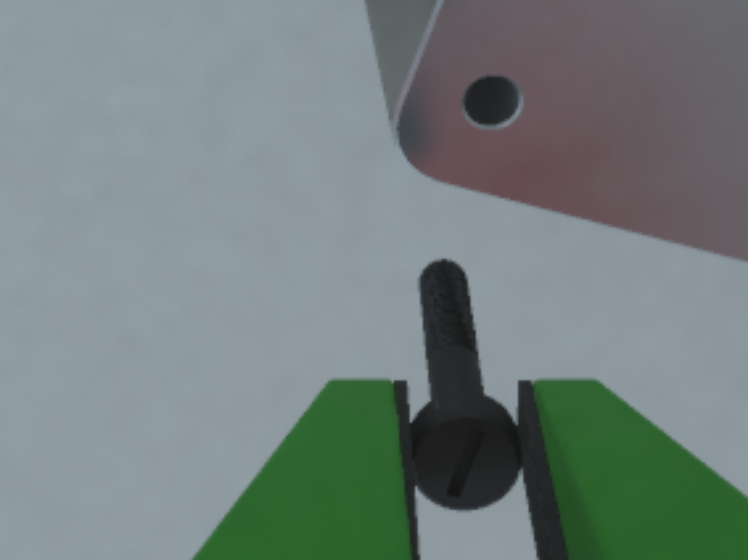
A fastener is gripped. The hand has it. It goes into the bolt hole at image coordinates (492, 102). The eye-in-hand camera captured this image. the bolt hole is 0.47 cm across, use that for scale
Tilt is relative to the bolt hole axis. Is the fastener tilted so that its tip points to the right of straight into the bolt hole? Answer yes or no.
yes

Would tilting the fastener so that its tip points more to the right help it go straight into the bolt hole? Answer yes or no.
no

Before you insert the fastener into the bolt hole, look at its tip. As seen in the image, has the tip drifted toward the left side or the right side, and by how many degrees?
The right side, 2 degrees

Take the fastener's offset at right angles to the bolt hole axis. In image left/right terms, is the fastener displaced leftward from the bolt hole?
Yes

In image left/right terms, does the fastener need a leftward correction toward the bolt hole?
No

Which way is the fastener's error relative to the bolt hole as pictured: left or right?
Left

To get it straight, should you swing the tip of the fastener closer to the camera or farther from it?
closer

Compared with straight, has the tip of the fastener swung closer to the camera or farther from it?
farther

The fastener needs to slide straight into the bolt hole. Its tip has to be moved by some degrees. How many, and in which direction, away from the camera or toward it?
11 degrees, toward the camera.

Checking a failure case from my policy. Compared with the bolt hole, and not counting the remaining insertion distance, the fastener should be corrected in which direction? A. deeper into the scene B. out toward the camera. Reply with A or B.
B
